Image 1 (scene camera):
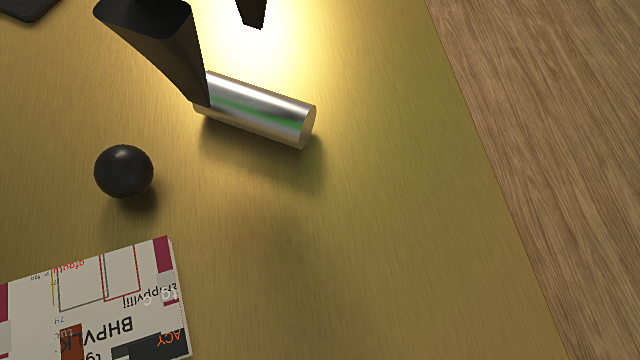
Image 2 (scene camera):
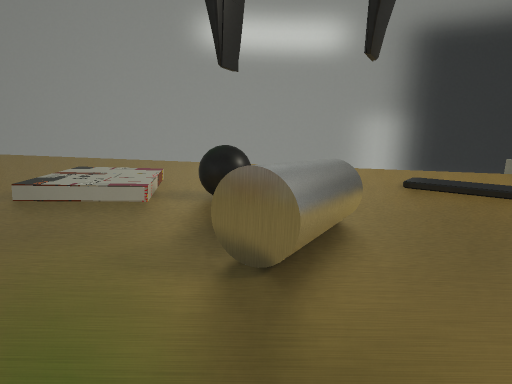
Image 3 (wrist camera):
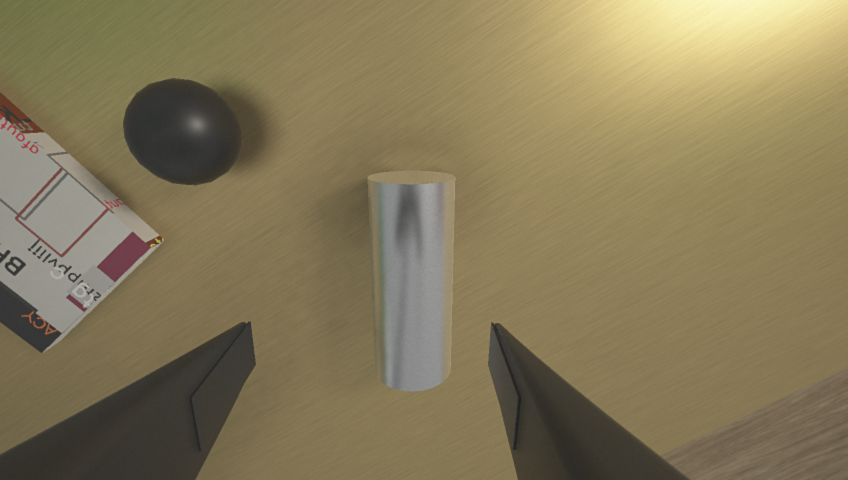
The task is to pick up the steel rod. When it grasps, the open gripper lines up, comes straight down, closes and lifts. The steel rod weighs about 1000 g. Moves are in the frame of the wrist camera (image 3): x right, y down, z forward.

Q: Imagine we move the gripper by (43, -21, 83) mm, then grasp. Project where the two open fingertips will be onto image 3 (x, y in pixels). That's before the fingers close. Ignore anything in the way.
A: (398, 265) and (544, 266)

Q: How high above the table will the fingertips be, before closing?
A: 6 mm

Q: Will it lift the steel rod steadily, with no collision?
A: No.

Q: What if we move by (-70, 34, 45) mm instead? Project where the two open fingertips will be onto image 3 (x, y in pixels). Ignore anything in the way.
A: (136, 394) and (315, 394)

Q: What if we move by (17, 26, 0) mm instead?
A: (306, 421) and (541, 421)
